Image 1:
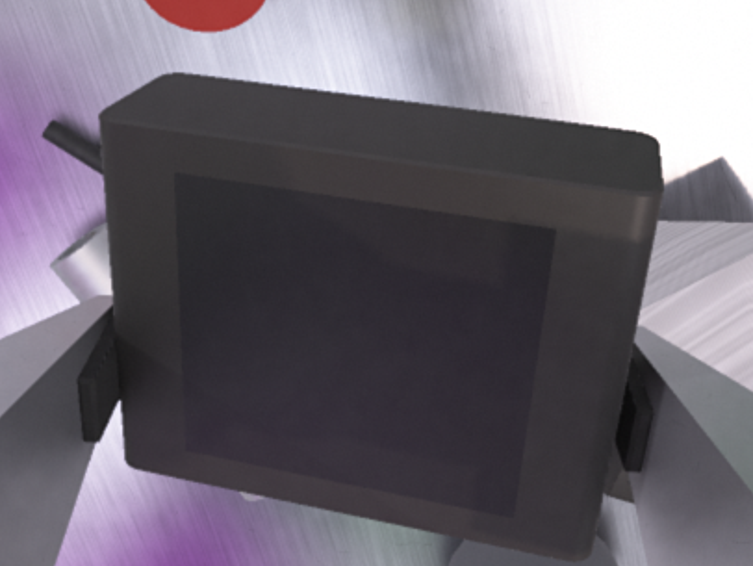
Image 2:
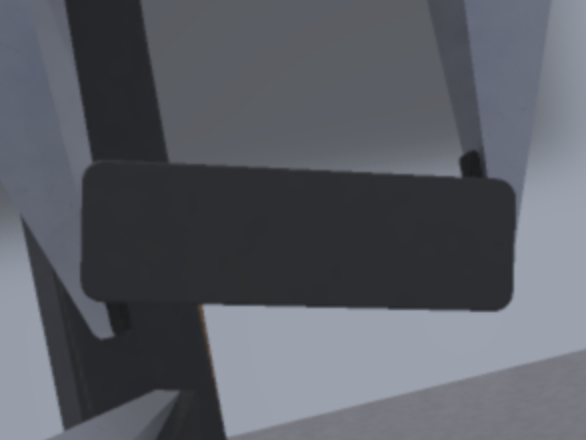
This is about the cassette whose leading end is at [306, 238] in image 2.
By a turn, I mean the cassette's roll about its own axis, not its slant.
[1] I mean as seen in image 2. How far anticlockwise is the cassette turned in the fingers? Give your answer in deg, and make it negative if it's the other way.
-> -12

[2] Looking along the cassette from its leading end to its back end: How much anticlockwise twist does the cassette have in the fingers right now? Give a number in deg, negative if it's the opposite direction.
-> -12

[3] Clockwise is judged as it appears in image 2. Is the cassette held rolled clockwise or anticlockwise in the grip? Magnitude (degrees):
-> Clockwise, 12°

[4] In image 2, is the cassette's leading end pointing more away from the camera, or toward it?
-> Toward
